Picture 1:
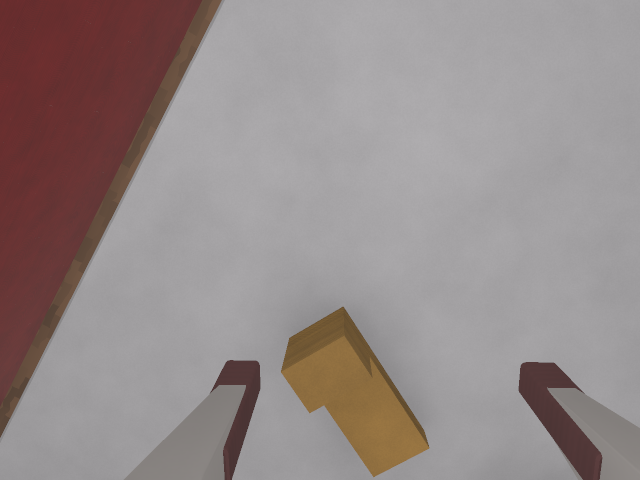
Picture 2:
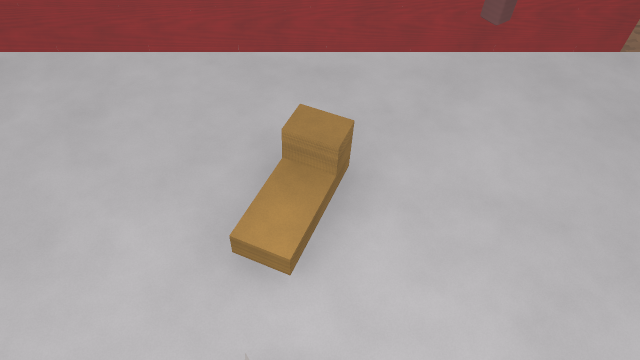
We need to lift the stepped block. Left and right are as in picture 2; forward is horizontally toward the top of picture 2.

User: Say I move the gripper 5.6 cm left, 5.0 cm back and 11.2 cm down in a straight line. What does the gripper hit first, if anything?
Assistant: The stepped block
